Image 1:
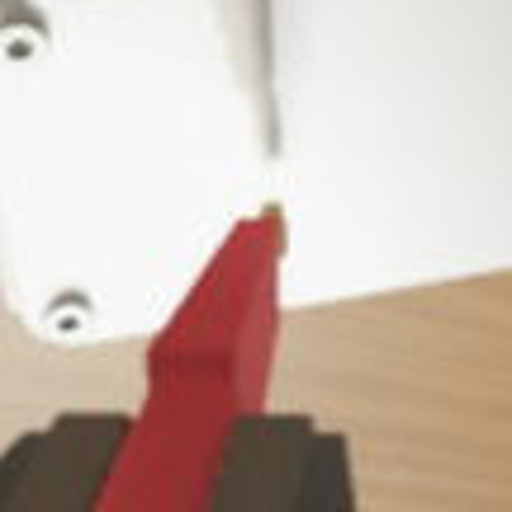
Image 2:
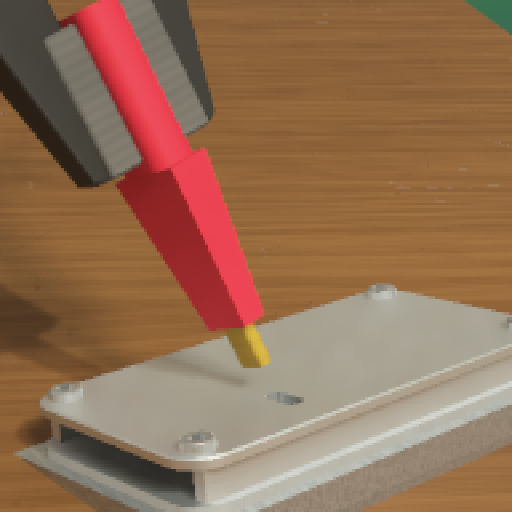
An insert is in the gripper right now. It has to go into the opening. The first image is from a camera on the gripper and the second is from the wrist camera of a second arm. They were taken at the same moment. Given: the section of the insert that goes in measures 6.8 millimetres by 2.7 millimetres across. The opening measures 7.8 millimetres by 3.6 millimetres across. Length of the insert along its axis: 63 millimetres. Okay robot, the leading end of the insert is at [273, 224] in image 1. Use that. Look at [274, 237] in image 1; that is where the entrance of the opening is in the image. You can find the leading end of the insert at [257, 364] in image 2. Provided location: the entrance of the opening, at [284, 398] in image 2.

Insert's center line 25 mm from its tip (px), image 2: [192, 233]
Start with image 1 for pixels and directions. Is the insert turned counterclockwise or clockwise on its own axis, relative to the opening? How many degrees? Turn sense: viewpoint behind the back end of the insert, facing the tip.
1° clockwise
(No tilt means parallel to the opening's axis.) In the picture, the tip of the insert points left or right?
right
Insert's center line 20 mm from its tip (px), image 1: [236, 327]
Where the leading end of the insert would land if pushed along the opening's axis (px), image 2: [259, 390]
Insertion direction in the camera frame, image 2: [0.07, 0.90, 0.44]
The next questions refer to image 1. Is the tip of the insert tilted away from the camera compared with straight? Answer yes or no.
yes
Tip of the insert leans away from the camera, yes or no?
Yes
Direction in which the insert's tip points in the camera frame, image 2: [0.42, 0.82, 0.40]
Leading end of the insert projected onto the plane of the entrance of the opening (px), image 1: [269, 195]
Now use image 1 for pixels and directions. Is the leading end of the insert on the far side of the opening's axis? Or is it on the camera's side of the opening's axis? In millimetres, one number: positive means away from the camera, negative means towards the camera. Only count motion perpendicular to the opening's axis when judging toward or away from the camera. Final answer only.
-6.5
